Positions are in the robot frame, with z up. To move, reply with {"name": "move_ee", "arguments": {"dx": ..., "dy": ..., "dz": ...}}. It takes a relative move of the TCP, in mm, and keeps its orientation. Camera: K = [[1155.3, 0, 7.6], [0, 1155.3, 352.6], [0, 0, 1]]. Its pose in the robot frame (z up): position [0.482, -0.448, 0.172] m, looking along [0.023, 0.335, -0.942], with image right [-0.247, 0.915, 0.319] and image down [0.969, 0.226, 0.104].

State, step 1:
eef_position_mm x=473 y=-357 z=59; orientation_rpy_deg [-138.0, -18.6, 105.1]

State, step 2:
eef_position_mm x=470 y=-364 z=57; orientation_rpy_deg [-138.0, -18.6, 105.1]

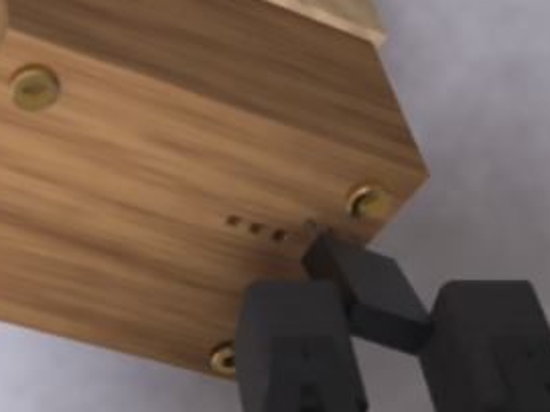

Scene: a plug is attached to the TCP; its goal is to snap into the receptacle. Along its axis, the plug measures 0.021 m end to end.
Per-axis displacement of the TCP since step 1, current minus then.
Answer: x=-3 y=-7 z=-2
